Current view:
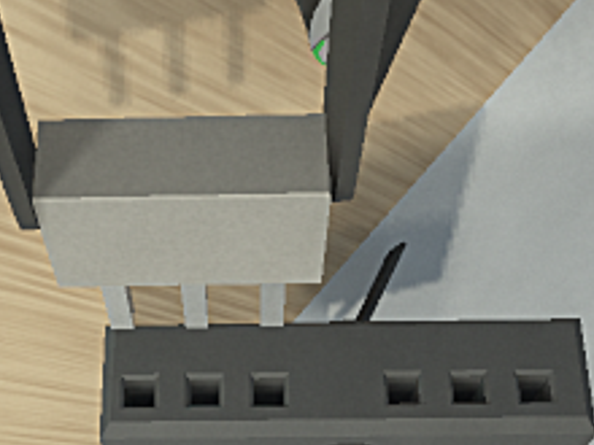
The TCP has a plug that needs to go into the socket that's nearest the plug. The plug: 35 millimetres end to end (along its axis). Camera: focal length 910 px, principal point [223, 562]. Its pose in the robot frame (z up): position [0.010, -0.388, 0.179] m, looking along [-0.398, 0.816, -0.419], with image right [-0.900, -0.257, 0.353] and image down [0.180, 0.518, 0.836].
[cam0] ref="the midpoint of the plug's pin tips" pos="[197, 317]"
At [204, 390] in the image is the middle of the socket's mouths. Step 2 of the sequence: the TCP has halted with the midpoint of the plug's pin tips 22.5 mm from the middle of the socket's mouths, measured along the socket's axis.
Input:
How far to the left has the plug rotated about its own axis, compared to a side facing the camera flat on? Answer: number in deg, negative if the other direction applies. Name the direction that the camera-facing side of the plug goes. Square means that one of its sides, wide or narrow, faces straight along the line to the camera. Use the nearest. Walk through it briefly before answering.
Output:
Across its leading end, its midline runs from [111, 319] to [282, 316]
Square to the camera, that would run from [111, 326] to [282, 309]
So it's rolled about 6° to the left
Final answer: 6
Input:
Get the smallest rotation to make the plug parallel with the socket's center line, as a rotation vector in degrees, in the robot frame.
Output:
[0, 0, 0]
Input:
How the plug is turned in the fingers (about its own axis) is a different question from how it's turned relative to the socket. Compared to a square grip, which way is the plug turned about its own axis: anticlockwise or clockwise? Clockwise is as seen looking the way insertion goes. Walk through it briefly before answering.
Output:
Across its leading end, its midline runs from [111, 319] to [282, 316]
Square in the fingers, that would run from [111, 326] to [282, 309]
So it's rolled about 5° clockwise
Final answer: clockwise
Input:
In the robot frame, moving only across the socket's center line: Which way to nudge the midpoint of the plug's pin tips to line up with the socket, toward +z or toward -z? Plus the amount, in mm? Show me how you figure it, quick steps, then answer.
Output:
Move to the right ≈ 0.1 mm, along [-0.91, -0.30, 0.27]
Move away from the viewer ≈ -0.3 mm, along [-0.22, -0.19, -0.96]
z: 0.1 × 0.27 + -0.3 × -0.96 = 0.3 mm
Final answer: +z, 0.3 mm
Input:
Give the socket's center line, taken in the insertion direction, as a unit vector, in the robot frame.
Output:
[-0.34, 0.93, -0.11]
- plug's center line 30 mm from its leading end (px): [183, 183]
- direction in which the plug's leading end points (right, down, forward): [0.03, 0.33, 0.94]
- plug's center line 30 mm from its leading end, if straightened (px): [184, 183]
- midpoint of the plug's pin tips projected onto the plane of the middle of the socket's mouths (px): [203, 389]
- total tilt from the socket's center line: 0 deg
